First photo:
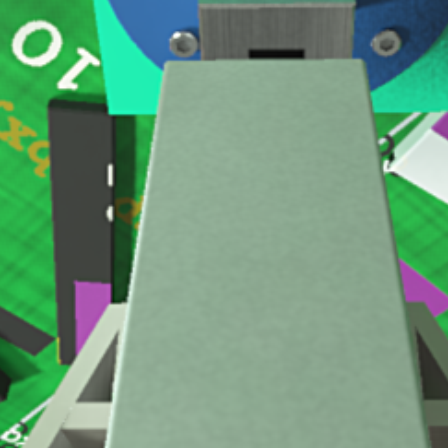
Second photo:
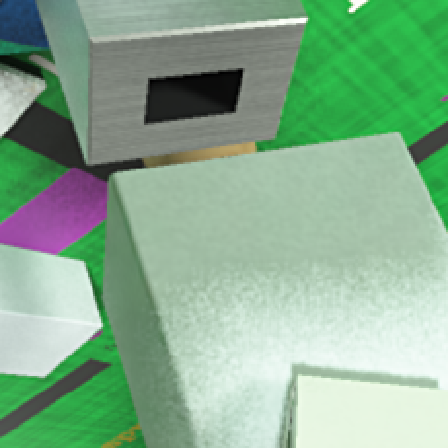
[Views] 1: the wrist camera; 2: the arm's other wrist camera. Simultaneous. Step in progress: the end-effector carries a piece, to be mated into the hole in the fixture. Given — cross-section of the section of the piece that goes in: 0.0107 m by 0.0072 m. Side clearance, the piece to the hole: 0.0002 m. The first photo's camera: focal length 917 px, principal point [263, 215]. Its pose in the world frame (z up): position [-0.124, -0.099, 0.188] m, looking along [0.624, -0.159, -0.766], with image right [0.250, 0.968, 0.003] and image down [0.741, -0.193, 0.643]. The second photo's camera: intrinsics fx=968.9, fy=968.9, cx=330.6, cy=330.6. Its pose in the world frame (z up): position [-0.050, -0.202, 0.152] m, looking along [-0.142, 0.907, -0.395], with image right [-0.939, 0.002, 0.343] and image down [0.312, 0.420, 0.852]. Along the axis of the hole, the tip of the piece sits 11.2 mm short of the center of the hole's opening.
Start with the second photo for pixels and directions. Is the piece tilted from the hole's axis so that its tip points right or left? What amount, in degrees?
0°
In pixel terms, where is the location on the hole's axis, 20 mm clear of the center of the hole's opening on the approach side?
[248, 240]
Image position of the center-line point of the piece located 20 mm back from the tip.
[285, 324]
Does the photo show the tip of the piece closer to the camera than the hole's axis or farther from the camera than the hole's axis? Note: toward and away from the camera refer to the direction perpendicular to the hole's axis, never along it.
Closer
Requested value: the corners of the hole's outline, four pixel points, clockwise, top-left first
[148, 78], [245, 67], [235, 112], [143, 124]
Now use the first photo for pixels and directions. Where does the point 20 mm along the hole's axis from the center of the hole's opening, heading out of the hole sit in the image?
[278, 173]
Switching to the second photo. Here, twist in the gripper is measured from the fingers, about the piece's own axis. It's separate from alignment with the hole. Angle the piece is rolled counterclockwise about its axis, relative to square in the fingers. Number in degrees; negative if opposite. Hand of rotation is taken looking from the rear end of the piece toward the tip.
0
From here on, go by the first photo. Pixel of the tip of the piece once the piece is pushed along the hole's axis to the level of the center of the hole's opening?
[265, 84]
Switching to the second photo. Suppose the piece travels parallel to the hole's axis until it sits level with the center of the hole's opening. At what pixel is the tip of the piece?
[195, 86]
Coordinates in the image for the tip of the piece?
[225, 165]
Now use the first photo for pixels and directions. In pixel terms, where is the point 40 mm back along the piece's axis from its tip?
[267, 377]
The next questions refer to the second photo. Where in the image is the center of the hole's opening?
[193, 96]
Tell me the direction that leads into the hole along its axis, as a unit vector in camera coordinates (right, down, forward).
[-0.34, -0.85, 0.40]
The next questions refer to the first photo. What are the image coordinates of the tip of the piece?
[265, 132]
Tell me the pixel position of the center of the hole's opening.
[276, 84]
